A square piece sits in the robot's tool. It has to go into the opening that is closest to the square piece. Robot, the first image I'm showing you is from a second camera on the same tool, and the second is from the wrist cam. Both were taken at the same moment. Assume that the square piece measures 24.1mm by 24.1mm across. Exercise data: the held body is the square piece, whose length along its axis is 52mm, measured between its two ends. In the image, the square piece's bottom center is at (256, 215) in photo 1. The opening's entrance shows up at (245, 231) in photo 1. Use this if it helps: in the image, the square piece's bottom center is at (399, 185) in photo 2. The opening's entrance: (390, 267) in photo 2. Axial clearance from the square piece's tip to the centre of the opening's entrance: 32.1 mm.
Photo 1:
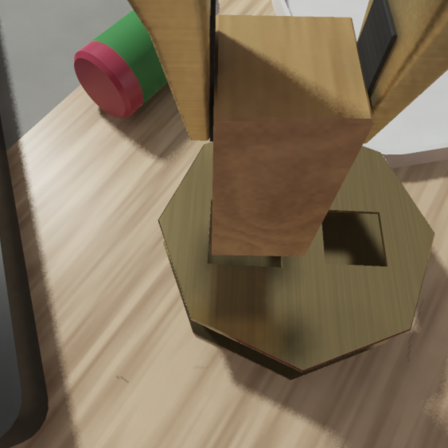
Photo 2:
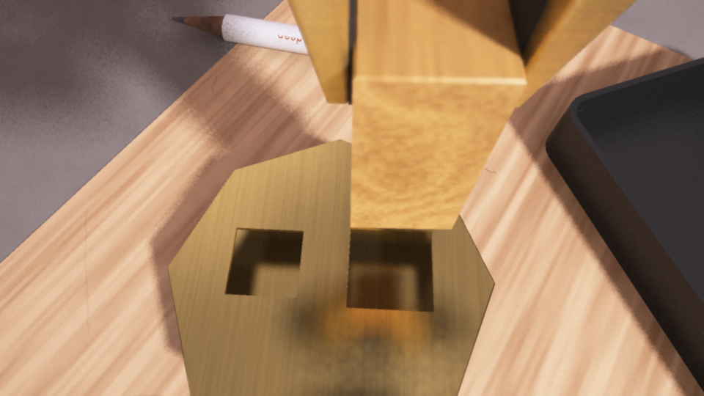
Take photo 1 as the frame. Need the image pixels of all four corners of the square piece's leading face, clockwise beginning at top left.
(214, 179), (295, 181), (301, 255), (213, 253)
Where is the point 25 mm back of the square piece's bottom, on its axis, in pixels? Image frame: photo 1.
(267, 161)
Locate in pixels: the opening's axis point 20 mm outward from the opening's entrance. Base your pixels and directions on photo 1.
(250, 203)
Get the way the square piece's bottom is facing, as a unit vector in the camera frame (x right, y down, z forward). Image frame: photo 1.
[-0.01, 0.46, 0.89]
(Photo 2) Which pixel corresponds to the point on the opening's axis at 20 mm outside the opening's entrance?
(397, 243)
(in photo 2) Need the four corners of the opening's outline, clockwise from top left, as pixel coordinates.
(350, 226), (431, 230), (434, 312), (346, 307)
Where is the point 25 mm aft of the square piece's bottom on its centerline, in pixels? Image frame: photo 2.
(411, 125)
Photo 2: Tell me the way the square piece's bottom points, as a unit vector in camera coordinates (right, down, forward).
[-0.01, 0.46, 0.89]
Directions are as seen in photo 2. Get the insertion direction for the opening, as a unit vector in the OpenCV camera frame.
[-0.01, 0.46, 0.89]
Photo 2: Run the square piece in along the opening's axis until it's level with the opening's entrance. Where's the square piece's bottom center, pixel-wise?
(388, 234)
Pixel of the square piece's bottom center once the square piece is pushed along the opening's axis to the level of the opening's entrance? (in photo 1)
(246, 260)
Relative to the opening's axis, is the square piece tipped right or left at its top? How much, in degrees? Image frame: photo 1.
0 degrees
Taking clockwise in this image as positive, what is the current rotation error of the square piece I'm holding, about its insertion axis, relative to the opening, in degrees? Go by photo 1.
-2°
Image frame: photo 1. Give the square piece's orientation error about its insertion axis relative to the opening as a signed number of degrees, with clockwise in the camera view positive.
-2°
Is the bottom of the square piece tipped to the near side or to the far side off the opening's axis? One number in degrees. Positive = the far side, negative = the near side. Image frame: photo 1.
0
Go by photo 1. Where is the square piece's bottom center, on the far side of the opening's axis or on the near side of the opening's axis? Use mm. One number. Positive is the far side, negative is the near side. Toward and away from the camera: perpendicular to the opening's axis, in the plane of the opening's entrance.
-11
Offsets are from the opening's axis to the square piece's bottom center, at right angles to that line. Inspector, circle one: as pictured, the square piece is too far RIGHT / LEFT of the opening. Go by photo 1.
Right
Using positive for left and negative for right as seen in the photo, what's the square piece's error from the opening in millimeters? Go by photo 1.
-2 mm
